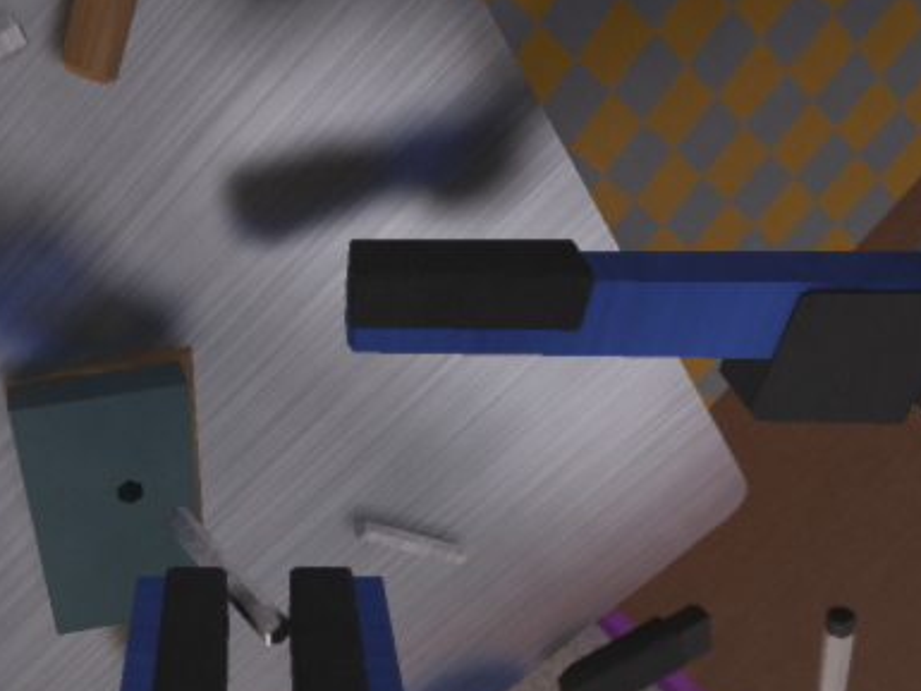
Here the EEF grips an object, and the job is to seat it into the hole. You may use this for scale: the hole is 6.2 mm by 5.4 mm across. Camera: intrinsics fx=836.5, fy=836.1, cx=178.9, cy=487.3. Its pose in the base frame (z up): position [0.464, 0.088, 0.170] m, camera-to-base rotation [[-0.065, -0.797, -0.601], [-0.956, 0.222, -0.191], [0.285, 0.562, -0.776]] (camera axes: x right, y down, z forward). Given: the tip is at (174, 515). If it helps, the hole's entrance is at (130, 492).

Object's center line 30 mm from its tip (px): (256, 608)
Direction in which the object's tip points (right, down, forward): [-0.48, -0.51, 0.71]
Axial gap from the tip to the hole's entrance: 11 mm
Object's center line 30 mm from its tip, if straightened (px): (206, 623)
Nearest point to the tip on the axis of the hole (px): (137, 524)
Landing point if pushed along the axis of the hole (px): (164, 484)
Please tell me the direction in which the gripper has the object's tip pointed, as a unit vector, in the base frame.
[0.01, 0.21, -0.98]
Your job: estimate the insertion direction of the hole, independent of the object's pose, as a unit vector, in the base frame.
[0.00, -0.10, -0.99]
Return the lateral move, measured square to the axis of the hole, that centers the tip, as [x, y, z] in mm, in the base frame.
[-0.6, 7.4, -0.8]
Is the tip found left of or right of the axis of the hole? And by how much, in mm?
Right, 7 mm
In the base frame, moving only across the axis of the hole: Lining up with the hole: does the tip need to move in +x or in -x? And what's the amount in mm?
-x, 1 mm
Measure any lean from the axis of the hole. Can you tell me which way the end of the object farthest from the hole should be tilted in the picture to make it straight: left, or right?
Left
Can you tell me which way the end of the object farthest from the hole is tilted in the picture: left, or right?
Right
